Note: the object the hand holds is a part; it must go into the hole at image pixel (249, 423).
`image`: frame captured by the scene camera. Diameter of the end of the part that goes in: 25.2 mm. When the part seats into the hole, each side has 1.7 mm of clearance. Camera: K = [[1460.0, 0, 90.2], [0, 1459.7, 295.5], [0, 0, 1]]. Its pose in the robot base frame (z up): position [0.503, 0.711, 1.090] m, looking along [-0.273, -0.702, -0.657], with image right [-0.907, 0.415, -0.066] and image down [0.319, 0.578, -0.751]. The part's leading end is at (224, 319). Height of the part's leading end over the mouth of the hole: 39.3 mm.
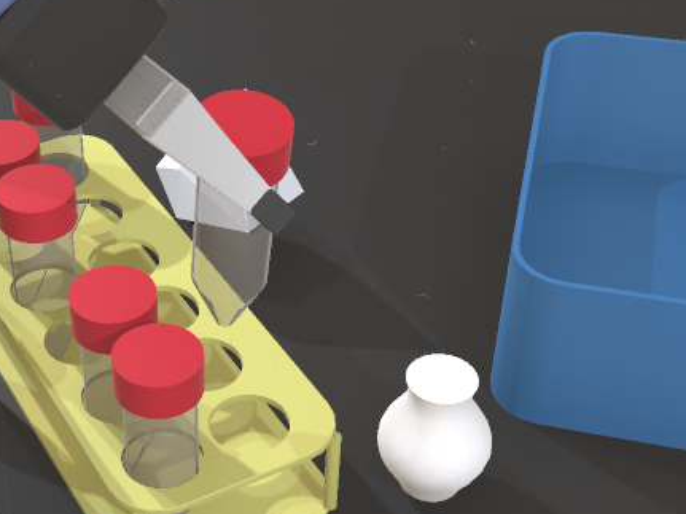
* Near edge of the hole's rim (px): (249, 453)
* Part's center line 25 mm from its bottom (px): (229, 269)
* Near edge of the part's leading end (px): (224, 326)
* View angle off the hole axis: 44°
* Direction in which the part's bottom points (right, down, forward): [0.01, 0.67, 0.74]
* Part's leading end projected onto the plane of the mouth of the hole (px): (225, 401)
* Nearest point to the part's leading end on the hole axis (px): (249, 341)
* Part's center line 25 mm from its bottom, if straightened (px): (224, 263)
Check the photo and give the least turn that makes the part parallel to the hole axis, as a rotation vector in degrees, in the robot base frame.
[7, 0, 0]
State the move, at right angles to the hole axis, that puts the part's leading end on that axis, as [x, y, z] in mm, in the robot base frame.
[-2.1, 13.6, 0.0]
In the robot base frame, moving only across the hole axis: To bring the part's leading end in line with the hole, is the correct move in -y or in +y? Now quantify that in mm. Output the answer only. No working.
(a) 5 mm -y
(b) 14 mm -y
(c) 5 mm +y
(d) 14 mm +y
d
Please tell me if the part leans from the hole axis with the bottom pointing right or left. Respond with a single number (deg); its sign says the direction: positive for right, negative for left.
-4
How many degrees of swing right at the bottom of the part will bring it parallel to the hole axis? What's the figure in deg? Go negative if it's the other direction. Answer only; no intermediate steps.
+4
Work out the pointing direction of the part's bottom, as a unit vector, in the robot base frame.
[0.01, -0.13, -0.99]
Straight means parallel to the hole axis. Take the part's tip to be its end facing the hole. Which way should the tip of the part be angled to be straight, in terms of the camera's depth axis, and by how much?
Toward the camera, 6°
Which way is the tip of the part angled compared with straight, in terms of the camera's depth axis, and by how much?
Away from the camera, 6°
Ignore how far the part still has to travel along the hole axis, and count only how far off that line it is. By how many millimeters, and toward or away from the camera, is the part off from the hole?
11 mm away from the camera.
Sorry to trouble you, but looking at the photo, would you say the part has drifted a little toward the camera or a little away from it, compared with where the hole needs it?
away
